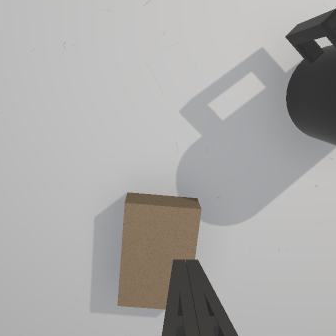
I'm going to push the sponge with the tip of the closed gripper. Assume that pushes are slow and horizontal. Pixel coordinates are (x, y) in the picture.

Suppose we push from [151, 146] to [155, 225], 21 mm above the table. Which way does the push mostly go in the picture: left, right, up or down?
down

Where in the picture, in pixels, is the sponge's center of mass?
[157, 251]

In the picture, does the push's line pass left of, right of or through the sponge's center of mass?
Through it

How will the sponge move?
It slides along with almost no turn.
